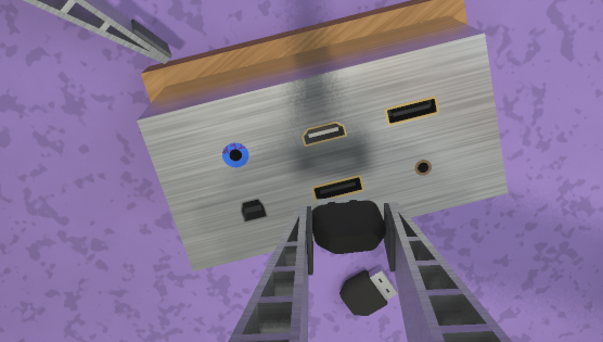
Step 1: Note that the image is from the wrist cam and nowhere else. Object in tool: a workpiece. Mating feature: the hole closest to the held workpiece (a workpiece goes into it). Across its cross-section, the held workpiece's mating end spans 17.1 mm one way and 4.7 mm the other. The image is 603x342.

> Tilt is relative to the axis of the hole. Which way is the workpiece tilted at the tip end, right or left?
Left
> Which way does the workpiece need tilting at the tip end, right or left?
Right
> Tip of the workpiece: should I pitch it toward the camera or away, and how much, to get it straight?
Away, 3°
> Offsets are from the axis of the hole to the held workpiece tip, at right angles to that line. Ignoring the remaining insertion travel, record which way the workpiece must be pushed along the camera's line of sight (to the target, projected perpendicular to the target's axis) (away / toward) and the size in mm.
Away, 1.4 mm
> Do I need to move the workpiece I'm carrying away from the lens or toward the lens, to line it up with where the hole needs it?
I need to move it away from the lens.
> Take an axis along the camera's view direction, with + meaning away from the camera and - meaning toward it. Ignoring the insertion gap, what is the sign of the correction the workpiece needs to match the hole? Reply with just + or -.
+
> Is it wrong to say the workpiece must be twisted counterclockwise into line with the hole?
No
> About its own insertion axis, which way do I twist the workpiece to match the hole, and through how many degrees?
Counterclockwise, through 11 degrees.
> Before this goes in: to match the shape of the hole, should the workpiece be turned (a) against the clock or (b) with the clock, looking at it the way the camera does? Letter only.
a
